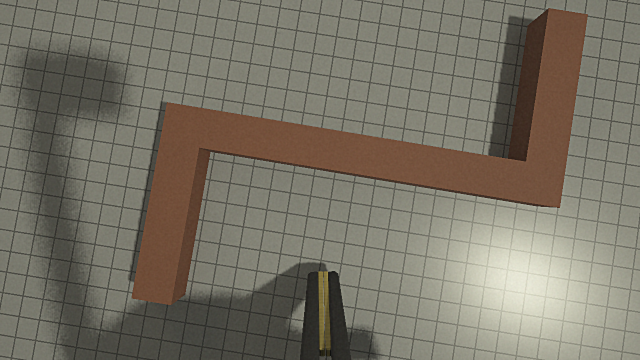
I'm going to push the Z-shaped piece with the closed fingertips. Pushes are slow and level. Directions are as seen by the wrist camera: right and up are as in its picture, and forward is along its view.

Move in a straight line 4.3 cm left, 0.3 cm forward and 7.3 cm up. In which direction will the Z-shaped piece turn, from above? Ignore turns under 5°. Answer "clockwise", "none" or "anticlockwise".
clockwise

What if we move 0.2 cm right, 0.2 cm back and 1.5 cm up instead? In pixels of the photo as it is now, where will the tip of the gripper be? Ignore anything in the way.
(329, 236)
